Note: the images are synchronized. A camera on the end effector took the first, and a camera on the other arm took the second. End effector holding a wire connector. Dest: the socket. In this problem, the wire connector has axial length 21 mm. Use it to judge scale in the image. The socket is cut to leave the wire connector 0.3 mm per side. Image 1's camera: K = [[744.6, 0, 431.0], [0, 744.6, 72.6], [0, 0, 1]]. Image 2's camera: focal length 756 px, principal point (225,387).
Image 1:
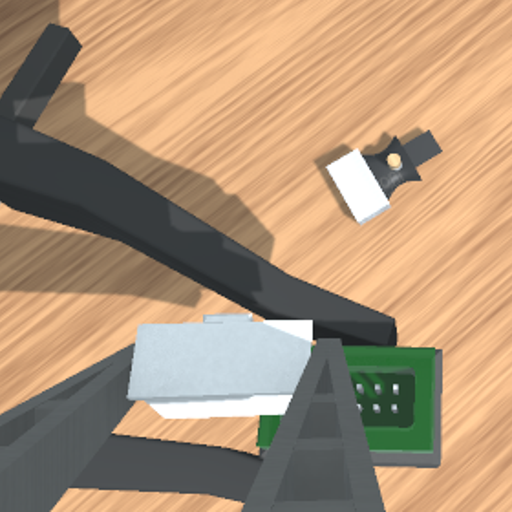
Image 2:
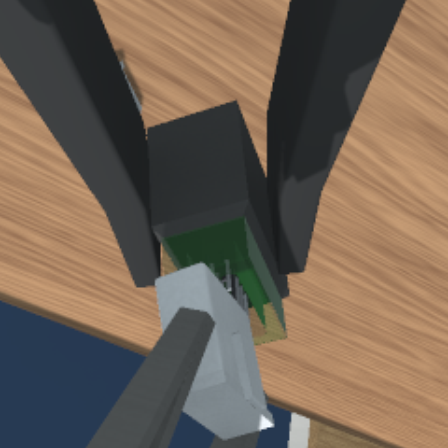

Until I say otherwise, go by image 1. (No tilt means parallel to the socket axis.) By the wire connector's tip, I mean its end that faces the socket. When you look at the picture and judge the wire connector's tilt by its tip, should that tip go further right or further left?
The tip should go further right.
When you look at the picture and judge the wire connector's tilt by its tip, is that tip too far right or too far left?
The tip is too far left.
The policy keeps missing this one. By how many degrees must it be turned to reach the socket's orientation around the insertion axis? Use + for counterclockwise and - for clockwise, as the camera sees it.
-4°
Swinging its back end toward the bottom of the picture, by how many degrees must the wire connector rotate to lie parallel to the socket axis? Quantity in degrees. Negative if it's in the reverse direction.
3
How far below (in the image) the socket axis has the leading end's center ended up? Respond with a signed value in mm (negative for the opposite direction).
-0.4
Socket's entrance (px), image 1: (348,395)
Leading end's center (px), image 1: (236,386)
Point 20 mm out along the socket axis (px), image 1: (336,379)
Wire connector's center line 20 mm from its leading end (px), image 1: (223,358)
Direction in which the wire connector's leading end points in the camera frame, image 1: [-0.13, 0.53, 0.84]
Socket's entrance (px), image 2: (229,311)
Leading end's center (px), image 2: (204,298)
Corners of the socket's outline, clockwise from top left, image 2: (187,285), (236,272), (267,334), (224,344)
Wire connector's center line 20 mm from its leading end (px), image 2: (224,410)
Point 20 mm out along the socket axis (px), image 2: (238,405)
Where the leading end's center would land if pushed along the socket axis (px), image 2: (201,260)
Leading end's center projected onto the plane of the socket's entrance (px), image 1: (247,392)
